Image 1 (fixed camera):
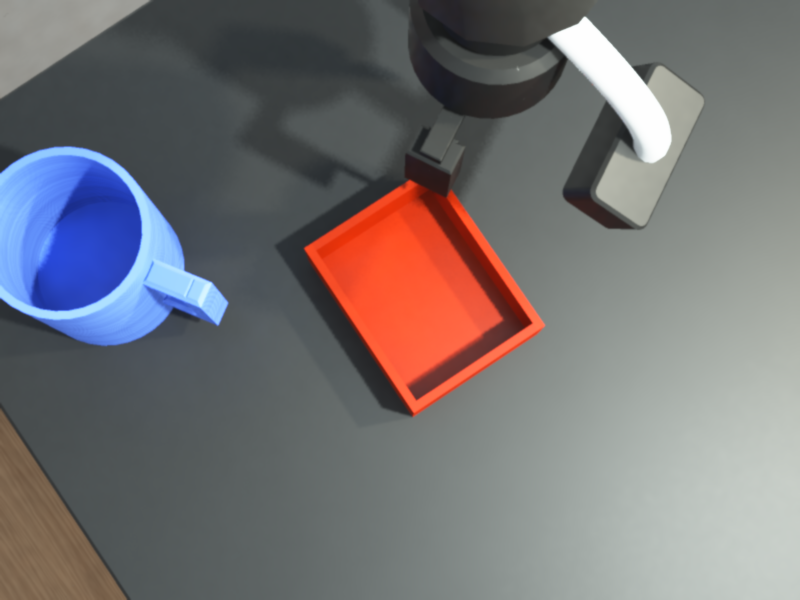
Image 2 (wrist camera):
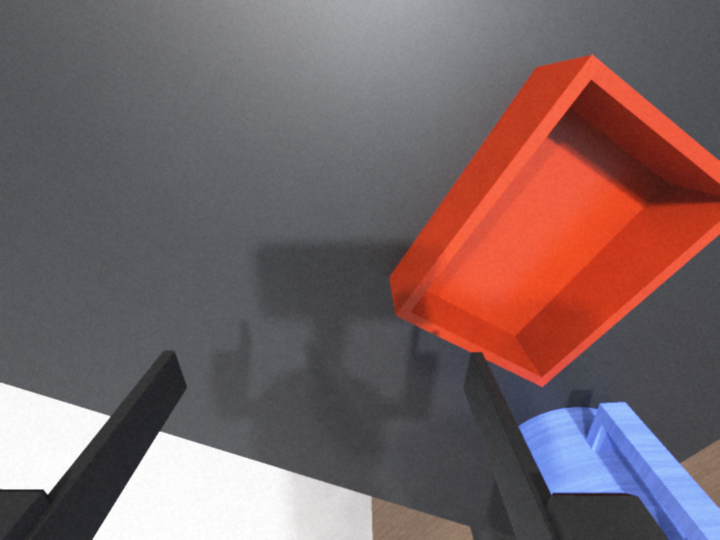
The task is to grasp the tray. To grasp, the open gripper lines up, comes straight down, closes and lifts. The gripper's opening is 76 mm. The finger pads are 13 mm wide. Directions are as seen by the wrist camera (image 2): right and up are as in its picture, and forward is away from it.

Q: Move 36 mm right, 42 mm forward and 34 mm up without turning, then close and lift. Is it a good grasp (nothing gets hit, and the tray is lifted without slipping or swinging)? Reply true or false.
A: true

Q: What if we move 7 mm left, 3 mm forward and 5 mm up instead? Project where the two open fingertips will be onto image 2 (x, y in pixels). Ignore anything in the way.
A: (163, 345) and (437, 346)

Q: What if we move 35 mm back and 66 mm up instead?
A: (59, 25) and (534, 24)

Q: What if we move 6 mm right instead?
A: (205, 367) and (488, 369)
